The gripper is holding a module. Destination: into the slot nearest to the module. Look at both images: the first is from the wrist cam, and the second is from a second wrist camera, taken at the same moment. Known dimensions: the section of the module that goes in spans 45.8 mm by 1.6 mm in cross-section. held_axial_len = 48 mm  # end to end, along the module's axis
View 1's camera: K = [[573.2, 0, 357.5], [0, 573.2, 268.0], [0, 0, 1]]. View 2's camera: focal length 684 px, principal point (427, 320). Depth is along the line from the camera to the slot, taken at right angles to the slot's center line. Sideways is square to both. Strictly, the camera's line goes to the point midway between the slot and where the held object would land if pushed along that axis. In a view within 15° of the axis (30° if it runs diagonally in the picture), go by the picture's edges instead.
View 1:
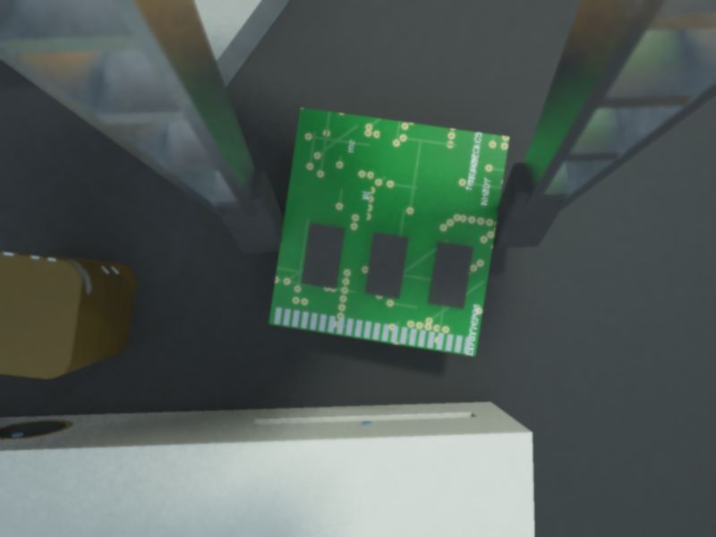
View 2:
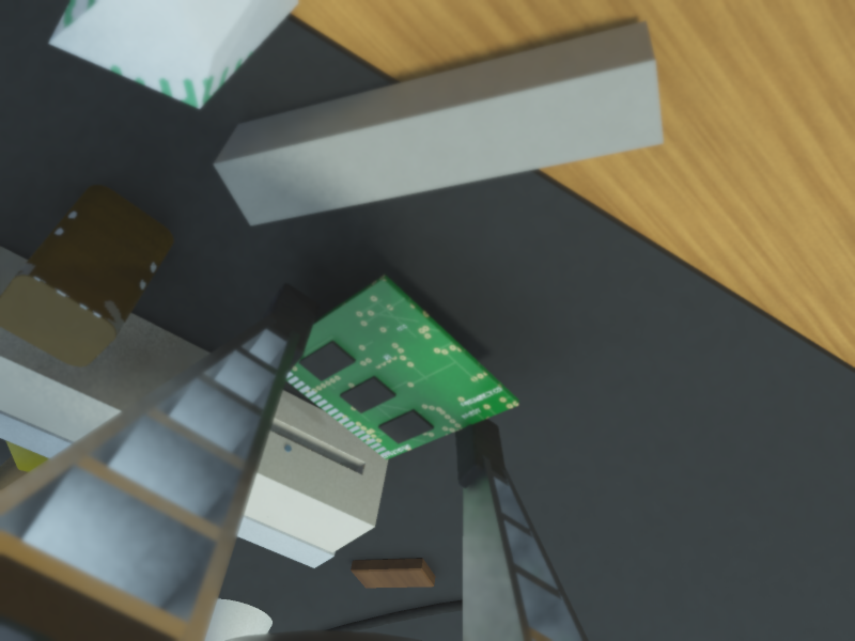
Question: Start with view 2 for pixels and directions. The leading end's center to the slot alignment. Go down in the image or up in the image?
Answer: up
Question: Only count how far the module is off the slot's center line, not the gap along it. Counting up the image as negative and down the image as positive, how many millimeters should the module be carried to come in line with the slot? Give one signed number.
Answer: -1.4 mm
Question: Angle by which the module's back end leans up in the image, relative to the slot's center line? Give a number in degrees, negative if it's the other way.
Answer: -10
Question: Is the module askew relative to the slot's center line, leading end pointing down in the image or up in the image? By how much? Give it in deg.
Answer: up, 10°
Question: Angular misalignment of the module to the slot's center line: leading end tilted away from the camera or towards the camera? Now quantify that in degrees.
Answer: towards, 2°
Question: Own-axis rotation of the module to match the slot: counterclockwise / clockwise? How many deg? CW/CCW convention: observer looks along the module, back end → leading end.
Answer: counterclockwise, 6°
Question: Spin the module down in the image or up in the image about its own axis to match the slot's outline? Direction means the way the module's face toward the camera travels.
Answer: down
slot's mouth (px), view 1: (365, 418)
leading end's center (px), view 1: (371, 339)
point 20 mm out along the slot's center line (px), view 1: (363, 327)
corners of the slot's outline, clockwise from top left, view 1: (256, 419), (471, 412), (476, 416), (253, 424)
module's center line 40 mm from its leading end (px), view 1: (398, 159)
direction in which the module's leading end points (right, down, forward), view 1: [-0.15, 0.99, 0.02]
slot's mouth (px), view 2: (292, 434)
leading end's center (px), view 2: (326, 410)
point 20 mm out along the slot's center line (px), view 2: (326, 403)
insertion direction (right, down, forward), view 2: [-0.58, 0.52, 0.63]
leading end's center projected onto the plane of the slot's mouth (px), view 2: (297, 436)
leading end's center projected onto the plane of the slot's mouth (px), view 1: (372, 417)
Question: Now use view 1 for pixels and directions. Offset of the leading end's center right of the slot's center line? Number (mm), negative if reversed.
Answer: 1.6
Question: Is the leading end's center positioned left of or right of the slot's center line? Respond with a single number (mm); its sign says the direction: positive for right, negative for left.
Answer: 1.6
